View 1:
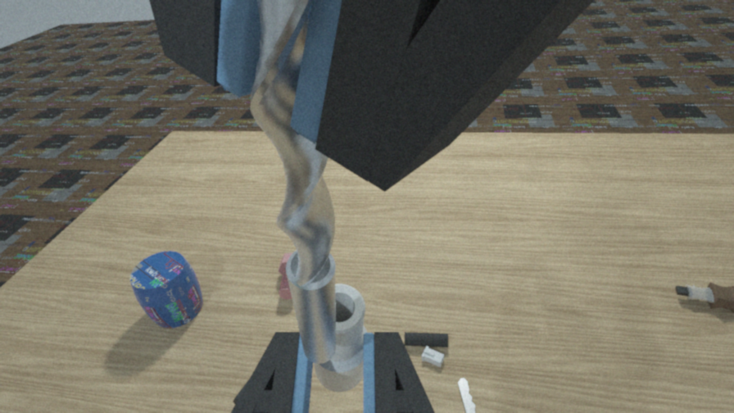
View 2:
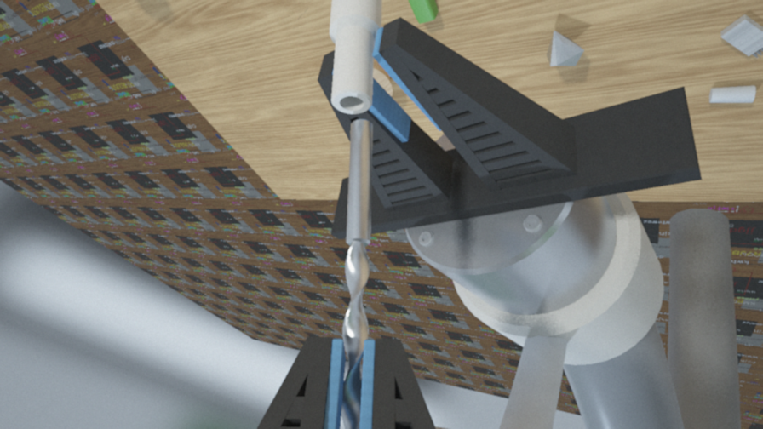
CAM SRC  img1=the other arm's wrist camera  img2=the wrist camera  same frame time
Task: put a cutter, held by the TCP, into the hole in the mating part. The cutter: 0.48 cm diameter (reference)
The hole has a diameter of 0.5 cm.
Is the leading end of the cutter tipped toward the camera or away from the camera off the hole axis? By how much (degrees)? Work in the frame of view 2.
0°

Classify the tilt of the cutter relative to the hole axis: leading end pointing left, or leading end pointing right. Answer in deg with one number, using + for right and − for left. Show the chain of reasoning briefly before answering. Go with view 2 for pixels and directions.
Leading end at (361, 123)
50 mm back along its center line: (354, 363)
If it were straight, that would be at (351, 363)
The difference has a component of 3.5 px right
At about 5.55 px/mm, that's 3.5 / 5.55 = 0.6 mm
Its rear end leans asin(0.6 / 50) = 1° that way, so its leading end points left
Answer: -1

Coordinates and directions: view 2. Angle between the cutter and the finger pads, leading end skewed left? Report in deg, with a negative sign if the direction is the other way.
1

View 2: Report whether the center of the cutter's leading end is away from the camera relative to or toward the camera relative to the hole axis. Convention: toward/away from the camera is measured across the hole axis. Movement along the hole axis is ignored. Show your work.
View 2: leading end at (361, 123), hole at (351, 103)
View 1: leading end at (319, 347), hole at (339, 307)
Let g be the gap along the axis, d the offset away from view 2's camera, and s the offset to the right in view 2
s ≈ 2.4 mm
In view 2 it looks 4.2 mm out along the axis: 0.82 g + 0.57 d - 0.01 s = 4.2
In view 1 it looks -5.9 mm out along the axis: 0.37 g - 0.67 d - 0.65 s = -5.9
Solving: g = 0.5 mm, d = 6.7 mm
Answer: Away
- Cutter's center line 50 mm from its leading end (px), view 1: (289, 78)
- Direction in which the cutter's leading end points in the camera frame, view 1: [-0.05, 0.56, 0.83]
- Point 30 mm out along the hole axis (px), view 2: (343, 243)
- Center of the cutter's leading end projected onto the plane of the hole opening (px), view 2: (362, 122)
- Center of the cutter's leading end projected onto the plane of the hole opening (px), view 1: (319, 348)

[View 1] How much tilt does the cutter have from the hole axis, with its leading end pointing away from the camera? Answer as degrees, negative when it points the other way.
0
